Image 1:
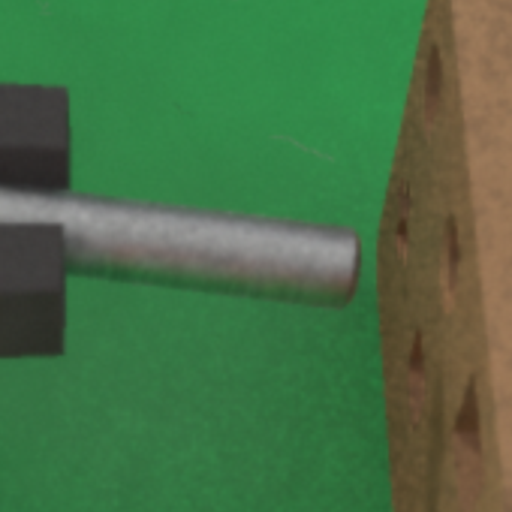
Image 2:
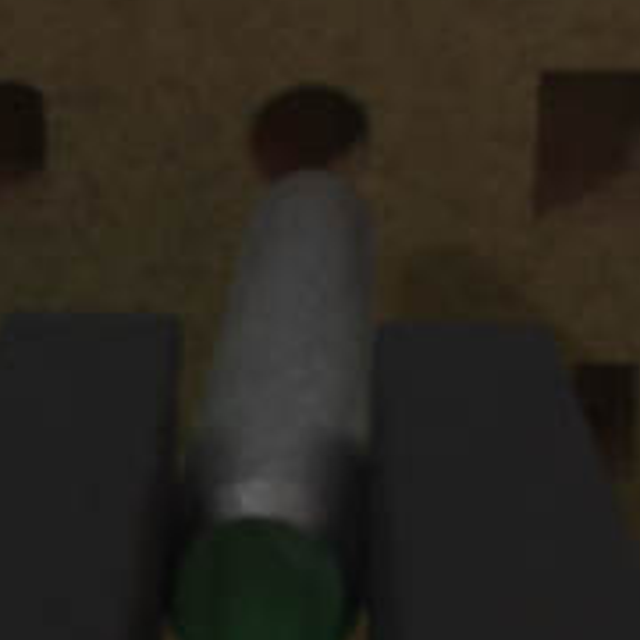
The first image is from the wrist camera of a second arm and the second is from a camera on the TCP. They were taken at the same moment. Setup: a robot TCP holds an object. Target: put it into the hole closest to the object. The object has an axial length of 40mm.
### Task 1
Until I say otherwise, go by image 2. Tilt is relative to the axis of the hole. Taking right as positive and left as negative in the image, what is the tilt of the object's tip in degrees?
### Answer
3.4°

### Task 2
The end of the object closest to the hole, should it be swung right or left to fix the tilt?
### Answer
It should be swung left.

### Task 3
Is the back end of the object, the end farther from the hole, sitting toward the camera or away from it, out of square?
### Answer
Toward the camera

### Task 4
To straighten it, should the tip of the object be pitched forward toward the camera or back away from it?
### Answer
The tip should be pitched forward toward the camera.

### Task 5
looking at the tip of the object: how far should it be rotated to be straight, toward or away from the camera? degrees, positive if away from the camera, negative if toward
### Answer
-6.4°

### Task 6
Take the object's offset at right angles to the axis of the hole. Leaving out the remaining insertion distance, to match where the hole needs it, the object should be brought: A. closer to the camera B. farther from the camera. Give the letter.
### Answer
A

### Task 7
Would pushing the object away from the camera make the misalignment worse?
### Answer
Yes

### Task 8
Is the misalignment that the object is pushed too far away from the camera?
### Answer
Yes
